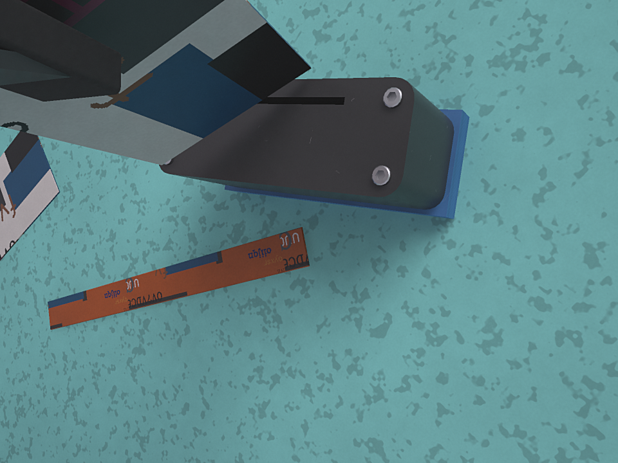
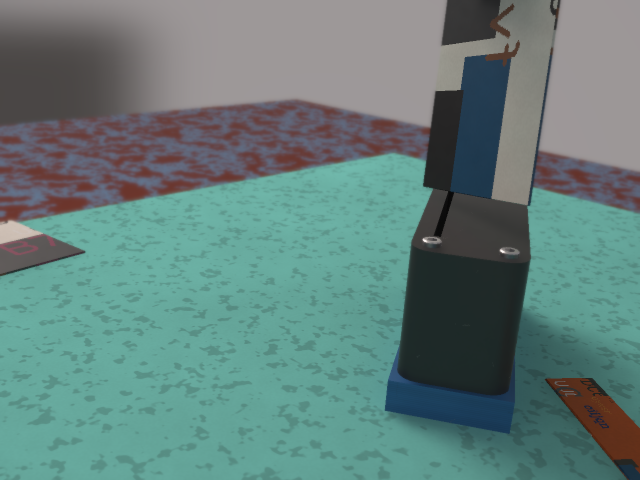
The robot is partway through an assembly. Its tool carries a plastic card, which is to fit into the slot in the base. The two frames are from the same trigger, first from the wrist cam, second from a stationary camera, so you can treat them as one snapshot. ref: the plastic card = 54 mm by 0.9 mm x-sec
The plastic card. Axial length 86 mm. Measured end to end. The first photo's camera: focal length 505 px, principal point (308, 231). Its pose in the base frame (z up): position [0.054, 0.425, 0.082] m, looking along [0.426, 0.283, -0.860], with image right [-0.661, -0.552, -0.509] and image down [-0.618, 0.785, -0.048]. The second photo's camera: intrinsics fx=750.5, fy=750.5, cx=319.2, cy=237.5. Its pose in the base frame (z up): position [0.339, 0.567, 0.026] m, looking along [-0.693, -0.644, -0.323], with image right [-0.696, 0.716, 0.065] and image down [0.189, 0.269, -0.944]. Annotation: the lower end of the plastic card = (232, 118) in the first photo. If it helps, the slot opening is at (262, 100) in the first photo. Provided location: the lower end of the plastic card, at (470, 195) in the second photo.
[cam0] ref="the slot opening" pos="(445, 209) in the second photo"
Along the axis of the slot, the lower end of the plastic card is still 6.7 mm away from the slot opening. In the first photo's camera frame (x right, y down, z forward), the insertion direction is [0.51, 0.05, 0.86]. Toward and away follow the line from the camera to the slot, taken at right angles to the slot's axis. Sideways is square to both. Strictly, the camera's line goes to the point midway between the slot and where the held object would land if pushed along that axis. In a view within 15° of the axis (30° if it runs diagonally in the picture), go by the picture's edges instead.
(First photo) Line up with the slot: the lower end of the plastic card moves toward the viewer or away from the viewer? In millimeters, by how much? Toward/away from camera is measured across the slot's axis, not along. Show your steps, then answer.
The first photo: tip at (232, 118), slot at (262, 100)
The second photo: tip at (470, 195), slot at (445, 209)
Let g be the gap along the axis, d the offset away from the first photo's camera, and s the offset downward in the first photo
s ≈ 8.0 mm
In the first photo it looks 5.9 mm out along the axis: 0.64 g + 0.77 d - 0.03 s = 5.9
In the second photo it looks 5.1 mm out along the axis: 0.96 g - 0.26 d - 0.09 s = 5.1
Solving: g = 6.7 mm, d = 2.4 mm
So: 2.4 mm toward
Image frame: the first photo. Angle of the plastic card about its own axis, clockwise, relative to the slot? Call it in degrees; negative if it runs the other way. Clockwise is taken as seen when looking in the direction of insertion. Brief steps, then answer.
Across its tip, its midline runs from (165, 161) to (306, 69)
Matched to the slot, that would run from (158, 112) to (315, 124)
So it's rolled about 36° anticlockwise
So: -36
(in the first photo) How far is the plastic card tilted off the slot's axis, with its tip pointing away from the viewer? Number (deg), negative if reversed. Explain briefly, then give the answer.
If it were straight, the plastic card would be seen about 42° from end-on
It's seen about 30° from end-on
Its back end leans 42 - 30 = 12° toward the viewer, so its tip points away from the viewer
So: 12
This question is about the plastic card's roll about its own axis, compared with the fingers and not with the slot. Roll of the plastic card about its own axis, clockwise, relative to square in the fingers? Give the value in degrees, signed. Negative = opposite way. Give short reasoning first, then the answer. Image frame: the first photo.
Across its tip, its midline runs from (165, 161) to (306, 69)
Square in the fingers, that would run from (157, 123) to (316, 111)
So it's rolled about 28° anticlockwise
So: -28
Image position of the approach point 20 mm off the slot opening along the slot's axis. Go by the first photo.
(217, 79)
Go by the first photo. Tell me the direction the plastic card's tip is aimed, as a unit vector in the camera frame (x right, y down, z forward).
[0.32, 0.02, 0.95]
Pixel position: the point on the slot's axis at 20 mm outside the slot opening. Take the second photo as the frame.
(453, 145)
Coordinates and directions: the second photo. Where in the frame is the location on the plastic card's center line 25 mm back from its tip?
(482, 110)
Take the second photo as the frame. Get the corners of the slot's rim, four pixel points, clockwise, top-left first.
(449, 188), (455, 188), (441, 236), (433, 235)
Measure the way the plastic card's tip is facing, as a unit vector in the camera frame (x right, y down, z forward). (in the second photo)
[-0.11, 0.99, 0.12]
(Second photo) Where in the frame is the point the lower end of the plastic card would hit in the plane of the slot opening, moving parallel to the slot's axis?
(467, 216)
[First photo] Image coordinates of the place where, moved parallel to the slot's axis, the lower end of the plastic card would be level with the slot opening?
(246, 123)
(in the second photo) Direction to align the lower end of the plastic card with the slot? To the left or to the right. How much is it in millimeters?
6.8 mm left
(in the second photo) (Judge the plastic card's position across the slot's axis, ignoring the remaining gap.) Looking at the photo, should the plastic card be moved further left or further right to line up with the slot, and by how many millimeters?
Further left, 6.8 mm
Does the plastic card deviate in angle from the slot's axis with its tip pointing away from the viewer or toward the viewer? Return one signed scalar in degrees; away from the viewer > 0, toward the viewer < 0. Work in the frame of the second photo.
-12
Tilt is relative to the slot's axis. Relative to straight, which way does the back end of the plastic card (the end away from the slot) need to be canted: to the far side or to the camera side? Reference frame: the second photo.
Camera side
